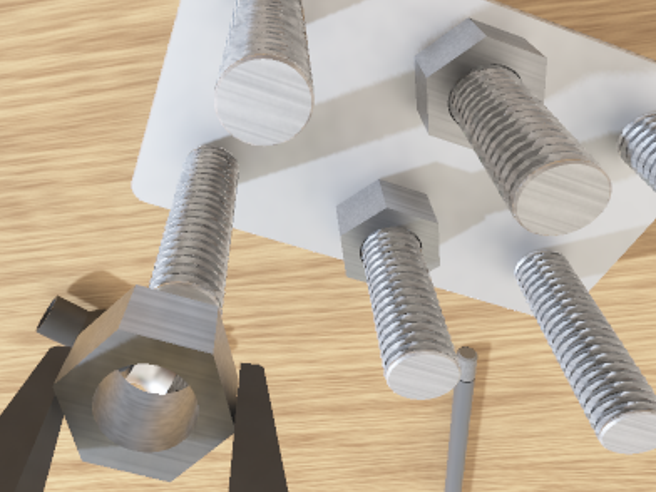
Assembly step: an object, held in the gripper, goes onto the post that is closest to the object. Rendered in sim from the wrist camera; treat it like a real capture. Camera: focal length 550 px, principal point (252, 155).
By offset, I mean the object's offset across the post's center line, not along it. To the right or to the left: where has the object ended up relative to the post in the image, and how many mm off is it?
To the left, 3.3 mm

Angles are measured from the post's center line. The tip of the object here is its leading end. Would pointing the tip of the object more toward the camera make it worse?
No
